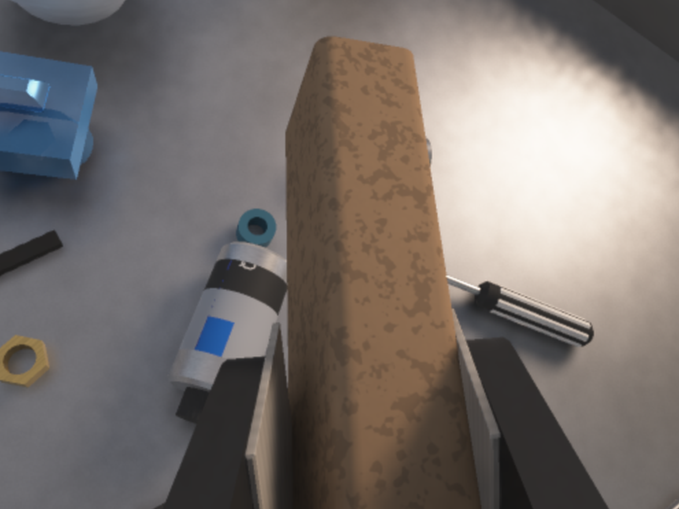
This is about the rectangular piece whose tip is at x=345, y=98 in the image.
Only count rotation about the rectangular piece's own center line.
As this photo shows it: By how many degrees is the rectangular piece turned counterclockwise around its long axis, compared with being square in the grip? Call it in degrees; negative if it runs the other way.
-18
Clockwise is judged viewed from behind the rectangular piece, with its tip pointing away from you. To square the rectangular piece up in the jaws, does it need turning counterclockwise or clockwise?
Counterclockwise
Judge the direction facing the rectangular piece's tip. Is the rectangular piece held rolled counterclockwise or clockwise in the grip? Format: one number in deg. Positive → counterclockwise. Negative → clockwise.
18
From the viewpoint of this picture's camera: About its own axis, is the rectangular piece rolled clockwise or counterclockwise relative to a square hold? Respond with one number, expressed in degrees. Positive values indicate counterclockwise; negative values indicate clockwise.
-18
